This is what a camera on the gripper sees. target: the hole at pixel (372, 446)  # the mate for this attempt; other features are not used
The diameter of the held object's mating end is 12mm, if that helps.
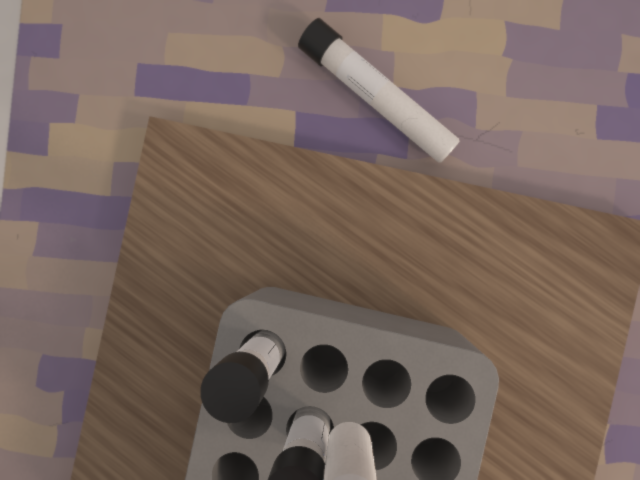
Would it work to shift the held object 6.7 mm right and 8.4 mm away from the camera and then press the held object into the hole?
No. Swing the held object's back end 3° away from the camera, pivoting on its tip. Then make that move, and slide it straight in.
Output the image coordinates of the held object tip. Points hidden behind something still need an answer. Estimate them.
(349, 442)
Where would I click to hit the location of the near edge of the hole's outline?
(371, 421)
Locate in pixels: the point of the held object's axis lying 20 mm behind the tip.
(349, 471)
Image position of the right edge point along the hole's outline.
(397, 446)
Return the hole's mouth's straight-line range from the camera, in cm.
17.1 cm
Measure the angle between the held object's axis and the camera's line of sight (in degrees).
19°
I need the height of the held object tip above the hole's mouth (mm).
18.6 mm
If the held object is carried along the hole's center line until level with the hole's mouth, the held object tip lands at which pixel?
(350, 419)
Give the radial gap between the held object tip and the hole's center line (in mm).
10.8 mm
